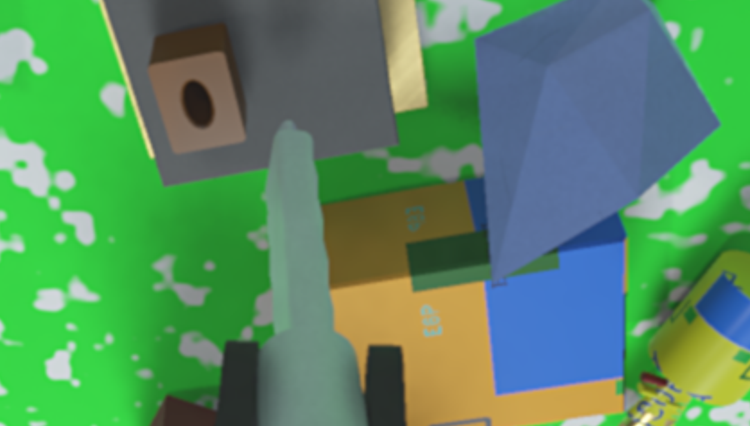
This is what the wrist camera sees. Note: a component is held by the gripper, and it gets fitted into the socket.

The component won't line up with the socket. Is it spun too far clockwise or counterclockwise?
It's spun 20° too far clockwise.
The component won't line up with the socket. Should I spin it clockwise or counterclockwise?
Spin it 20° counterclockwise.
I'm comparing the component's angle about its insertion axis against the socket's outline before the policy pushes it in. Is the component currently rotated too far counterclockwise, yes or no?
No.
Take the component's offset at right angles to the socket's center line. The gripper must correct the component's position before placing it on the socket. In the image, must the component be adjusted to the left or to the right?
To the left
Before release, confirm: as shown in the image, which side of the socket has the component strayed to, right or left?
Right
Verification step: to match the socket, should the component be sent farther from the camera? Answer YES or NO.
NO
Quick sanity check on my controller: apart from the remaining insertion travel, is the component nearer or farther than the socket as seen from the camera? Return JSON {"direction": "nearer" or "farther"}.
{"direction": "farther"}
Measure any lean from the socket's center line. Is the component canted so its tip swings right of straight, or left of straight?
Left
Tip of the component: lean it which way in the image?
Right
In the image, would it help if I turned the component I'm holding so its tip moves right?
Yes
